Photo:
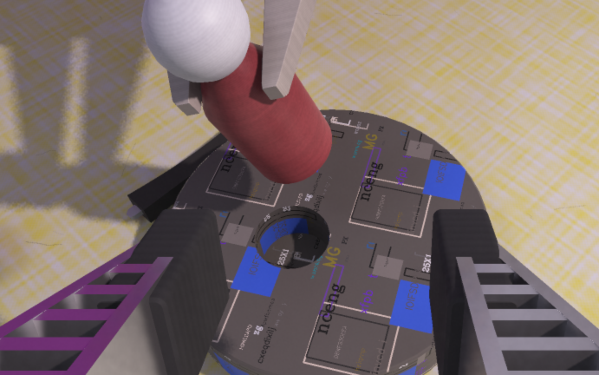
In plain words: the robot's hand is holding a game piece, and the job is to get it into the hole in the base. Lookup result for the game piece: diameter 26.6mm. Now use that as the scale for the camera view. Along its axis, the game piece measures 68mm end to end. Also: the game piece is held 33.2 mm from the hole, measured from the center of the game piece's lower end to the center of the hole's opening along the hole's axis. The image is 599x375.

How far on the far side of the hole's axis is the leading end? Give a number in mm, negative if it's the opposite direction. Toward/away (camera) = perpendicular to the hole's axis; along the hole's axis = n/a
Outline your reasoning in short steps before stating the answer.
Leading end at (293, 146), hole at (292, 236)
Gap along the axis ≈ 33.2 mm
Pushed straight in, it lands at (303, 207)
Its miss has a component of 26.2 px farther from the camera
Scale that way ≈ 2.26 px/mm
Offset = 26.2 / 2.26 = 11.6 mm
So: +11.6
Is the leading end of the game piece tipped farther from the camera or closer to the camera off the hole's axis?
farther
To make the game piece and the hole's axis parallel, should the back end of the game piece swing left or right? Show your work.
Leading end at (293, 146)
50 mm back along its center line: (210, 44)
If it were straight, that would be at (270, 7)
The difference has a component of 65.7 px left
At about 4.18 px/mm, that's 65.7 / 4.18 = 15.7 mm
Its back end leans asin(15.7 / 50) = 18° that way, so its leading end points right
So: right
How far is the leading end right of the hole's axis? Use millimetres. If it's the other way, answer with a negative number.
+5.9
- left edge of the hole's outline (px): (254, 243)
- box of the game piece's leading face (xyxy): [257, 111, 330, 183]
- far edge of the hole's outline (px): (286, 206)
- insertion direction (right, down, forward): [-0.02, 0.51, 0.86]
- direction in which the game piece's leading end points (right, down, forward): [0.26, 0.31, 0.92]
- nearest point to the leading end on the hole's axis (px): (279, 177)
